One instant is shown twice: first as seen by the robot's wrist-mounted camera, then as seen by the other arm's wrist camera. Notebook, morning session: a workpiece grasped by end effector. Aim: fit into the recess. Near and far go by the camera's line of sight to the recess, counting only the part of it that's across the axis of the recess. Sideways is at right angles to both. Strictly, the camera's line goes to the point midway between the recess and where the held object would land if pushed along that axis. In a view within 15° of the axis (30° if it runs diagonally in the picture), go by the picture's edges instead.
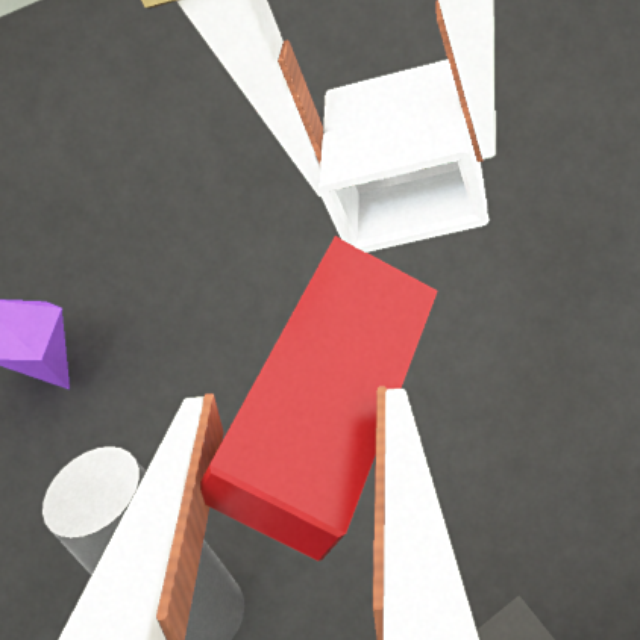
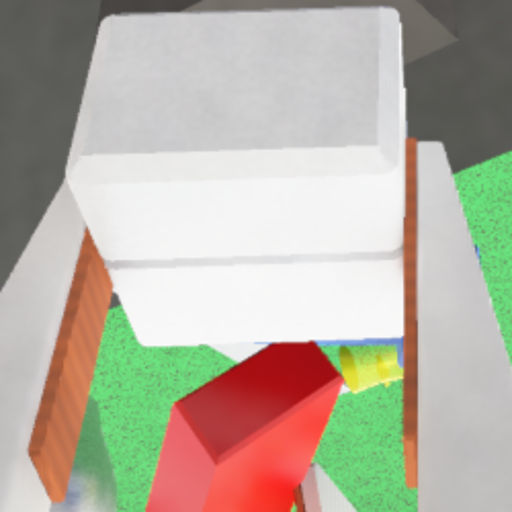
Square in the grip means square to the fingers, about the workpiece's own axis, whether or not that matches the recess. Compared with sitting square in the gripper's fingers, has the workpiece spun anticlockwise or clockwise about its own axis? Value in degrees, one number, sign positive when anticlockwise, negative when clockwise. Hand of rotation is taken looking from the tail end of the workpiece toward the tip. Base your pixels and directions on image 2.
-27
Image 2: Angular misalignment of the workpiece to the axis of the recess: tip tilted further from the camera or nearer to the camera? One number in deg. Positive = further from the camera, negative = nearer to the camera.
2
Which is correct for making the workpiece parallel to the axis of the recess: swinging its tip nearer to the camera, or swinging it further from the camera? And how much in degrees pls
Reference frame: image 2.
2° nearer
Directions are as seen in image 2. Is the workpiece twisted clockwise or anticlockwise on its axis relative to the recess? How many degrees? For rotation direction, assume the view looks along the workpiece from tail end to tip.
40° clockwise
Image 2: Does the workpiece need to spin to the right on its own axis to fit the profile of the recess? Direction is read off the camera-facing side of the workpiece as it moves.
no
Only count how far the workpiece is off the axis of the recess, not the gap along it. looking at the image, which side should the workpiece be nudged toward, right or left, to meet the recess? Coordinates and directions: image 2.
right
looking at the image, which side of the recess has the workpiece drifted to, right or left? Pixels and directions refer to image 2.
left
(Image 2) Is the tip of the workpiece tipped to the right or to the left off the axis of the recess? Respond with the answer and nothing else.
right
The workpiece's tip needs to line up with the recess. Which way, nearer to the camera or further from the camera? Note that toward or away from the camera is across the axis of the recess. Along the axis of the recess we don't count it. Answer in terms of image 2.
further
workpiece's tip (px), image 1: (377, 277)
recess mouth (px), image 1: (405, 205)
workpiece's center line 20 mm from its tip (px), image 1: (334, 370)
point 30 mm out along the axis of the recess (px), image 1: (411, 333)
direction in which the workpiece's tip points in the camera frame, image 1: [0.25, -0.61, 0.75]
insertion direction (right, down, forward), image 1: [-0.06, -0.67, 0.74]
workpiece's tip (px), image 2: (262, 388)
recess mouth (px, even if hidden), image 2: (280, 258)
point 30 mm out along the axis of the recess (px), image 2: (307, 378)
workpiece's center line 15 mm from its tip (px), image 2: (240, 453)
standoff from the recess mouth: 21.1 mm
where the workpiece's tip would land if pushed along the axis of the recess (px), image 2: (237, 302)
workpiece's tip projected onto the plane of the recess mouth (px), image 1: (376, 191)
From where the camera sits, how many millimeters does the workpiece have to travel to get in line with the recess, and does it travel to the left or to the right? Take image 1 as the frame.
5.1 mm, to the right
